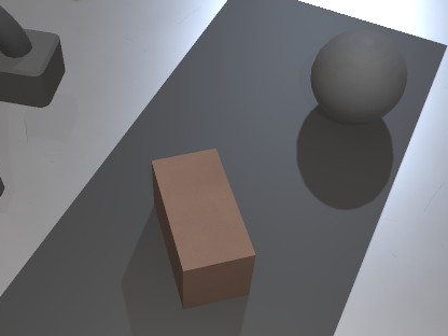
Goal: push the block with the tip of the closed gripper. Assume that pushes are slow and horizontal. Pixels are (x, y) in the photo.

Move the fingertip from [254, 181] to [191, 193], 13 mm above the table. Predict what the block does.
It slides, and turns counterclockwise by about 35° (seen from above).

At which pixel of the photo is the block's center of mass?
[199, 227]
